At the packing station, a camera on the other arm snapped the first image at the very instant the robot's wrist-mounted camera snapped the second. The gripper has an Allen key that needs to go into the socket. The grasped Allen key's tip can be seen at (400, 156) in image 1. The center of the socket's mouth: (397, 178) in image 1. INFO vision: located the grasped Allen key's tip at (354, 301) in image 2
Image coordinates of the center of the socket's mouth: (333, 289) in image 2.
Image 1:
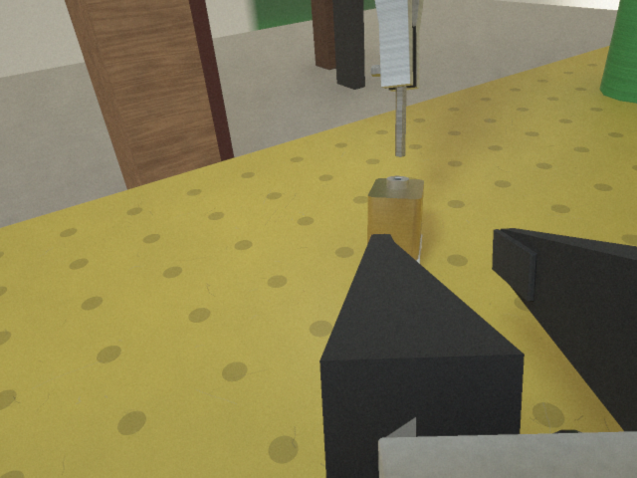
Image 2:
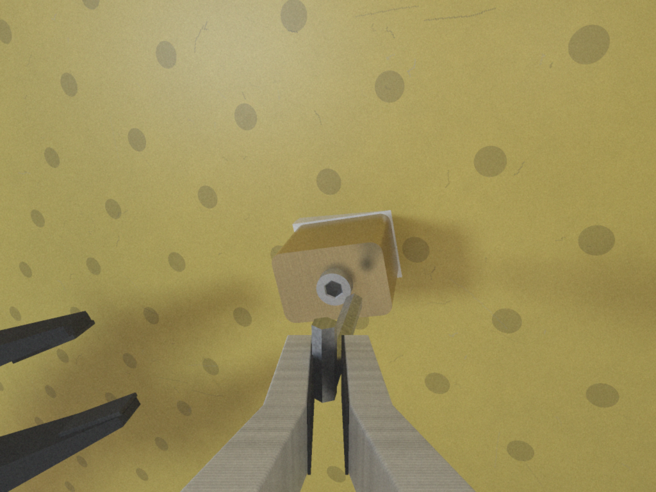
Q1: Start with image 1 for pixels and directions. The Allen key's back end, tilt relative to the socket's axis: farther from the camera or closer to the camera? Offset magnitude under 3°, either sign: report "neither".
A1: neither
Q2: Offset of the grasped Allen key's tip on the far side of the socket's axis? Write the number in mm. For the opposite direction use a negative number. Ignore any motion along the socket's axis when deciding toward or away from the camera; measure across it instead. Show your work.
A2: Image 1: tip at (400, 156), socket at (397, 178)
Image 2: tip at (354, 301), socket at (333, 289)
Let g be the gap along the axis, d the offset away from image 1's camera, and s the offset to the right in image 1
s ≈ 0.8 mm
In image 1 it looks 12.1 mm out along the axis: 0.97 g + 0.25 d = 12.1
In image 2 it looks 7.4 mm across the axis (right is positive): 0.79 d + 0.61 s = 7.4
Solving: g = 10.2 mm, d = 8.7 mm
Answer: 8.7
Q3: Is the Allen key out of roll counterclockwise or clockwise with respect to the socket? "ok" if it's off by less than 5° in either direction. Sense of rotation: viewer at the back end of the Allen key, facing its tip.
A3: clockwise
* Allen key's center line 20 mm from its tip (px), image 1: (400, 118)
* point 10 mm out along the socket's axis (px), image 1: (398, 160)
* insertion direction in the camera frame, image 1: [0.03, 0.93, 0.37]
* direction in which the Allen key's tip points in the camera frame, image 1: [0.05, 0.93, 0.36]
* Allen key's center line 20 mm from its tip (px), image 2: (343, 332)
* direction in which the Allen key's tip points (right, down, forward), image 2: [0.20, -0.32, 0.93]
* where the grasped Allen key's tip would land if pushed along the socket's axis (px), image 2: (359, 287)
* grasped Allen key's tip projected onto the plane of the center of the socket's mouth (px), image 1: (399, 174)
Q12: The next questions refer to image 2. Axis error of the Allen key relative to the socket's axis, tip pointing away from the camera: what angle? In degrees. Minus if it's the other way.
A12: 1
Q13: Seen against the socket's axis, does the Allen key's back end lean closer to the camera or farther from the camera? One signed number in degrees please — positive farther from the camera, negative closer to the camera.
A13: -1
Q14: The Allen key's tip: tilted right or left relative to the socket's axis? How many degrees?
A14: 1° right
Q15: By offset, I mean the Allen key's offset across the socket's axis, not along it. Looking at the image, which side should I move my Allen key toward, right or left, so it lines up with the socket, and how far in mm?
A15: Left, 7.7 mm
